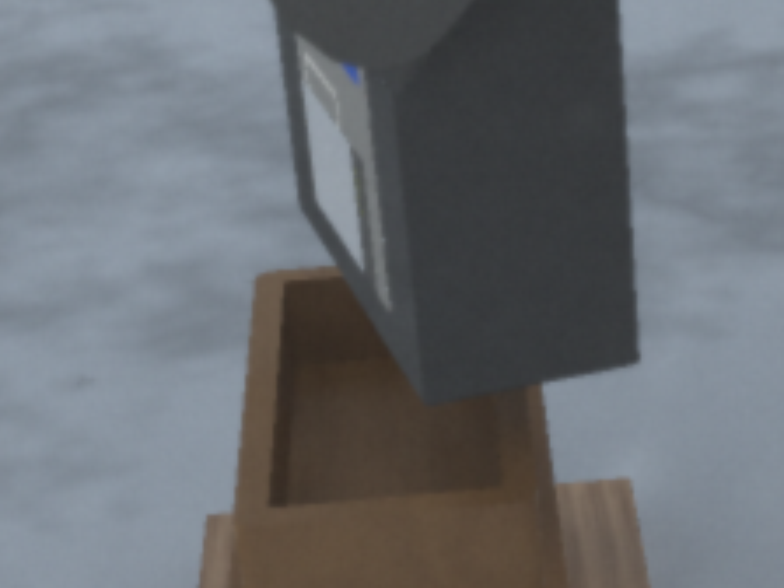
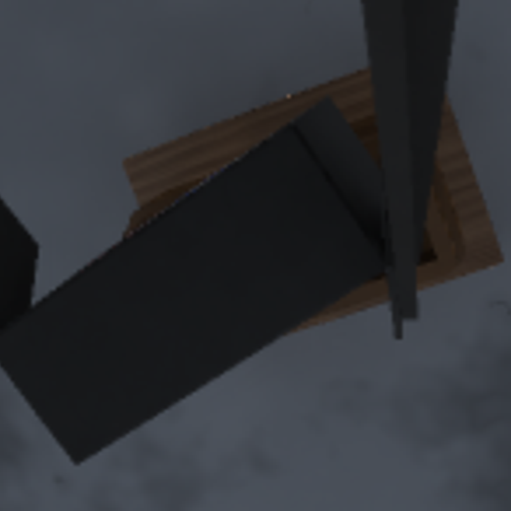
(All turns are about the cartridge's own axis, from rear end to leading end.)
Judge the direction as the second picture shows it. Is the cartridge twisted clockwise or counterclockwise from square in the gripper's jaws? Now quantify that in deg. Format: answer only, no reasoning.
counterclockwise, 30°
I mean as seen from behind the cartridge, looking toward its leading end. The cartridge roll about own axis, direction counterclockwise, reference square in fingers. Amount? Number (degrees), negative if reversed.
30
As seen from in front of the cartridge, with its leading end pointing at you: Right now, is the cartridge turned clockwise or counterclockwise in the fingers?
clockwise
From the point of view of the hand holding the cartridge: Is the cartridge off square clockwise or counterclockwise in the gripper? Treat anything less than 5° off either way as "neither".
counterclockwise
